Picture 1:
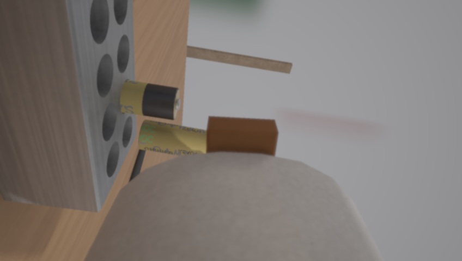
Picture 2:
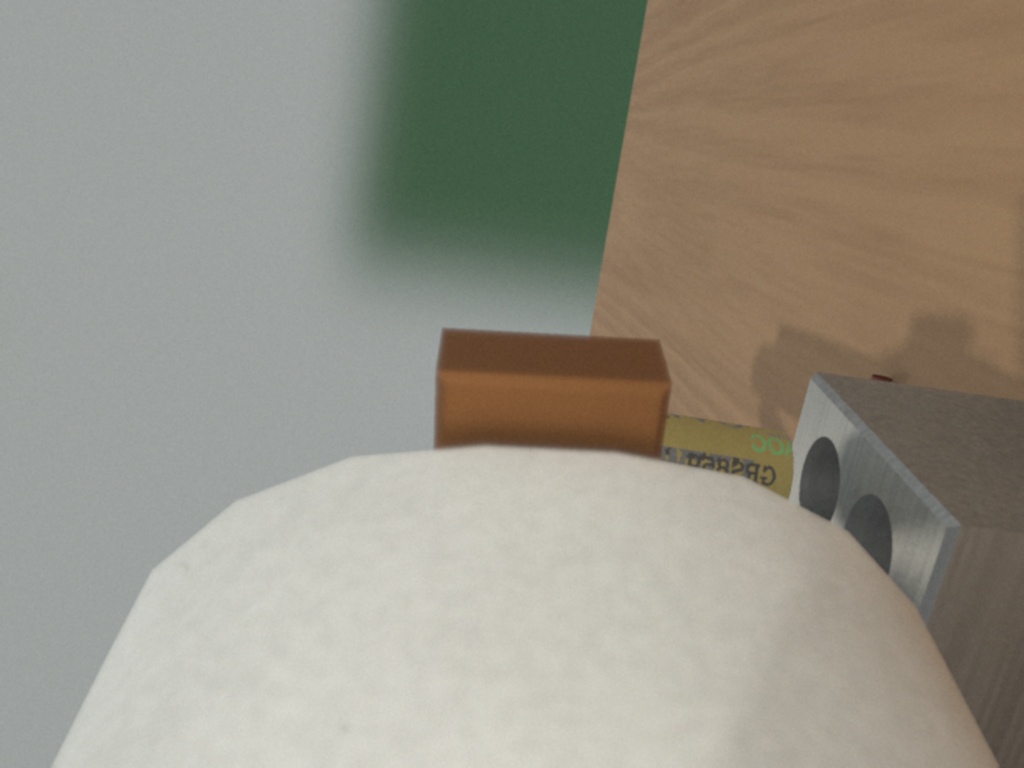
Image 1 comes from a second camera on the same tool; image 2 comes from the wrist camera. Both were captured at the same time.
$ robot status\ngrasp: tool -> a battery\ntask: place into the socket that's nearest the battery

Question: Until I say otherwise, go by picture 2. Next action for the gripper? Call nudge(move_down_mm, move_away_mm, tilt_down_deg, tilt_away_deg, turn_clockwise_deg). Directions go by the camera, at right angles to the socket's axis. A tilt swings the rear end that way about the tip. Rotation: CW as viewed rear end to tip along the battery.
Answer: nudge(0.2, -0.1, 1, 1, 0)
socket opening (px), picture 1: [127, 131]
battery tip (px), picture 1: [142, 134]
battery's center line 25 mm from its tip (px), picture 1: [194, 143]
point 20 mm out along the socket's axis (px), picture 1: [170, 138]
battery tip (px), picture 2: [776, 478]
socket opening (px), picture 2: [818, 485]
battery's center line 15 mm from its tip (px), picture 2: [680, 463]
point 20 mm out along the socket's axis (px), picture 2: [690, 469]
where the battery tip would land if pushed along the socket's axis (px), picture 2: [818, 484]
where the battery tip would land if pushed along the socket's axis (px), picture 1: [127, 132]
